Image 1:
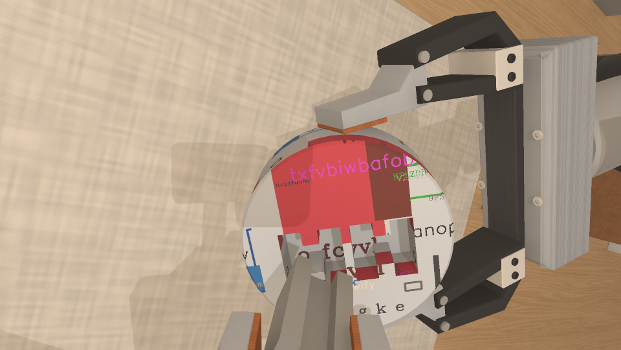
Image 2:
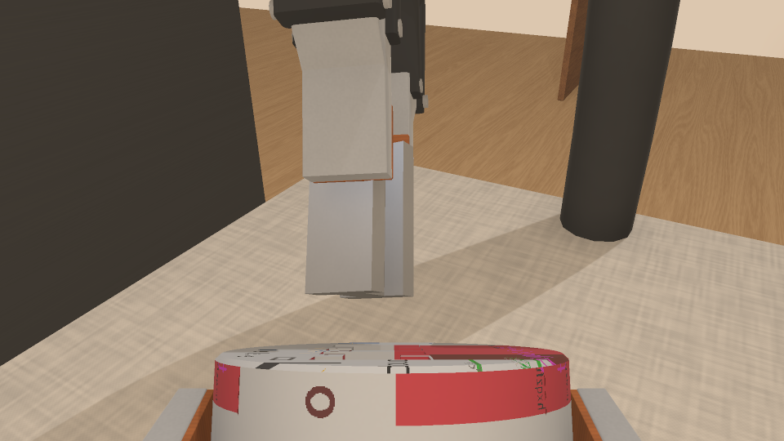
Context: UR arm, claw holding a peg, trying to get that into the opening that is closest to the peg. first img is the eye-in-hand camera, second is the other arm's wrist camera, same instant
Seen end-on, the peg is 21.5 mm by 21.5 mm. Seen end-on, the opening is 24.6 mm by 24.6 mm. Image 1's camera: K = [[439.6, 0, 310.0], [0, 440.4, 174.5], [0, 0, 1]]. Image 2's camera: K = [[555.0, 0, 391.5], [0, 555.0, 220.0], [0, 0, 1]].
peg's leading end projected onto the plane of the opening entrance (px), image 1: (315, 268)
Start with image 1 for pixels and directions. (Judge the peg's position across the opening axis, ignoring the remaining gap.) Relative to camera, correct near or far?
Near
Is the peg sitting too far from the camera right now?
Yes
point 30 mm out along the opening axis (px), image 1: (310, 305)
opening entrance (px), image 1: (313, 259)
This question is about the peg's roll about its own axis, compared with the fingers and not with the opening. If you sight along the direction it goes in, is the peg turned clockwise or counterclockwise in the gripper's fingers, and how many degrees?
Clockwise, 21 degrees
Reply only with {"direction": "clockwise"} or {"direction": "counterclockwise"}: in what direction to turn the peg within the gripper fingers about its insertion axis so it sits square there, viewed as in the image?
{"direction": "counterclockwise"}
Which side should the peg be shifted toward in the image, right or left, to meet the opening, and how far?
Left, 0.8 mm
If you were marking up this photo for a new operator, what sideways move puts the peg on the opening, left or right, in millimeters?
Left, 0.8 mm
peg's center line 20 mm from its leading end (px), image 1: (309, 323)
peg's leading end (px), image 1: (314, 288)
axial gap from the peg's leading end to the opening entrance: 14.1 mm
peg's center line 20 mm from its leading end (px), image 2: (361, 224)
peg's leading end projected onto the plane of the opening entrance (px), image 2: (359, 347)
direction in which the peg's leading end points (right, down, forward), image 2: [-0.01, 0.98, -0.21]
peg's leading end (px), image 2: (360, 295)
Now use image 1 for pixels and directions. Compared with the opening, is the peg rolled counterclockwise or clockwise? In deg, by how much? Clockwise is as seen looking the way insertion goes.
32 deg clockwise
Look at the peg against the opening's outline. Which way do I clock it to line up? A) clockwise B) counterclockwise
B
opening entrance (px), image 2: (375, 347)
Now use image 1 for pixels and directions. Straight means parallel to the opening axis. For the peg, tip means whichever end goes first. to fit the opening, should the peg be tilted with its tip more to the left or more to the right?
left
